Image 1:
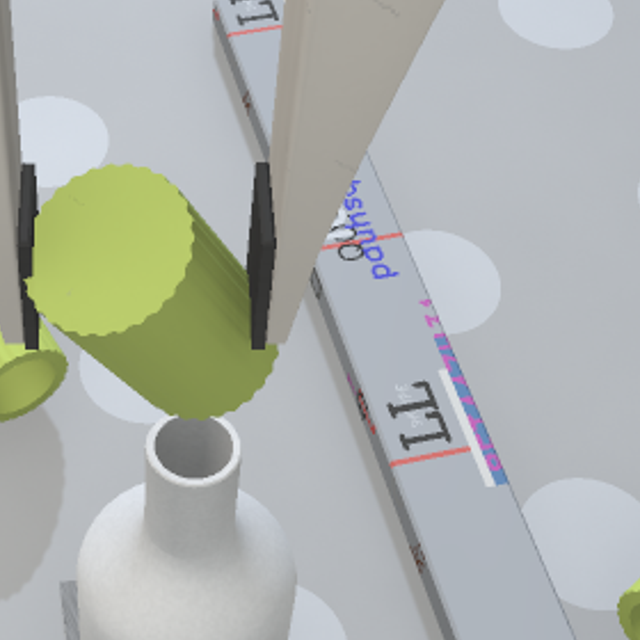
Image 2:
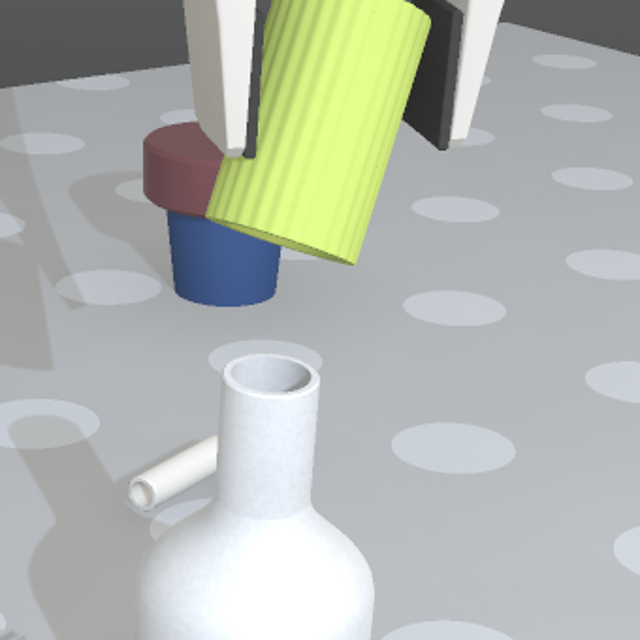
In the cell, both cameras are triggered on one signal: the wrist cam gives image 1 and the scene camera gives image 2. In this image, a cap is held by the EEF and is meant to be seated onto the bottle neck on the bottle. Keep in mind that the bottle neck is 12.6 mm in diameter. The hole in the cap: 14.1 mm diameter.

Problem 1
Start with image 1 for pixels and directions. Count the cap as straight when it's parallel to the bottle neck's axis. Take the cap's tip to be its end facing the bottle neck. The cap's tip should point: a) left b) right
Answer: a
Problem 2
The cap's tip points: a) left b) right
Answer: b
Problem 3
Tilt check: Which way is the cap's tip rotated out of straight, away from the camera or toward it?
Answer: The tip is rotated 20.9° away from the camera.
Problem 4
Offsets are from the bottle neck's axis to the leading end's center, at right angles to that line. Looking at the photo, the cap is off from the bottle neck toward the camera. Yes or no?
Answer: No
